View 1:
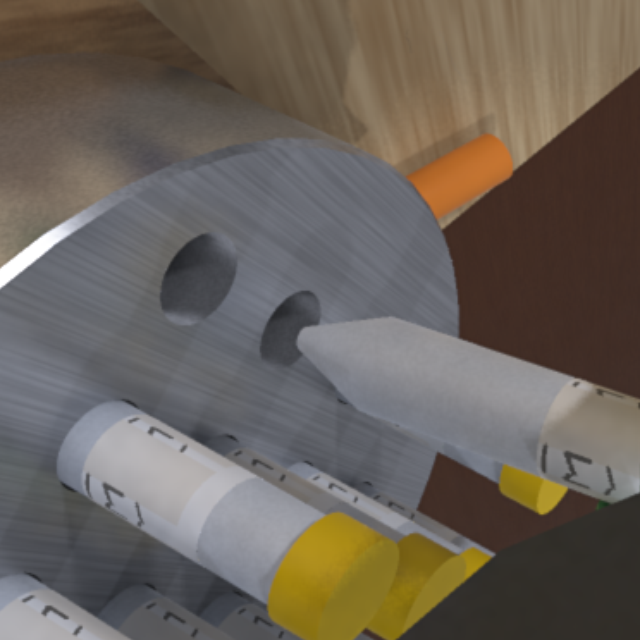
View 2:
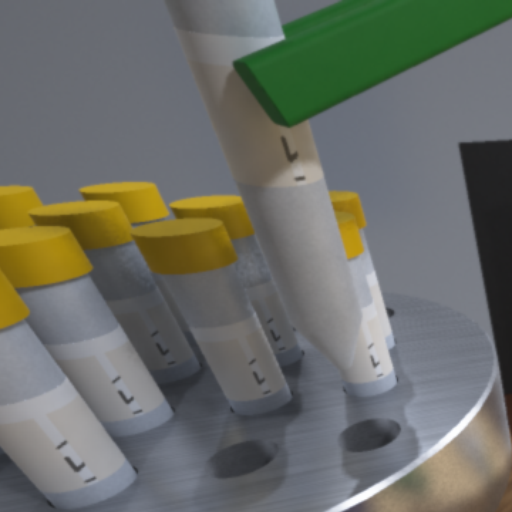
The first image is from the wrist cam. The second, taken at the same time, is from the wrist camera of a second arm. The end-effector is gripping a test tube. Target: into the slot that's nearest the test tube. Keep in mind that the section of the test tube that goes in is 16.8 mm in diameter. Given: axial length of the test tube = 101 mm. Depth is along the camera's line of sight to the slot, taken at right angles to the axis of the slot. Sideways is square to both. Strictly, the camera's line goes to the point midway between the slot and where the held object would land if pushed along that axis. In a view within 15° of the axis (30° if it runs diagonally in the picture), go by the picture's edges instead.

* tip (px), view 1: [304, 338]
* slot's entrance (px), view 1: [200, 279]
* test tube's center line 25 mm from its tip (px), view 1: [429, 382]
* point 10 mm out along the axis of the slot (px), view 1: [243, 301]
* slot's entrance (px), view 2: [369, 434]
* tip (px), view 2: [343, 365]
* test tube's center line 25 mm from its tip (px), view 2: [315, 282]
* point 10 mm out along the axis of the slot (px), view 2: [359, 407]
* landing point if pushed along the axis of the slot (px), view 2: [368, 433]
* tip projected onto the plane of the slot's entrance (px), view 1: [199, 284]
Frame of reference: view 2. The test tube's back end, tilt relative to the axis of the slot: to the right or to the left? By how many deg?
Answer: right, 1°
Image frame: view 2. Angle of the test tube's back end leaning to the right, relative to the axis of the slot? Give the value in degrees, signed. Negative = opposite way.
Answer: 1
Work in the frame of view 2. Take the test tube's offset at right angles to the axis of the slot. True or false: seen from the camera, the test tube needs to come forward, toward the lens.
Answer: True
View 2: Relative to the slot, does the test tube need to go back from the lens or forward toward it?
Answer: Forward toward the lens, 1 mm.
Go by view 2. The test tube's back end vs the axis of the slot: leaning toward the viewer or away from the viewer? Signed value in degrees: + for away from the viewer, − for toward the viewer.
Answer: -7
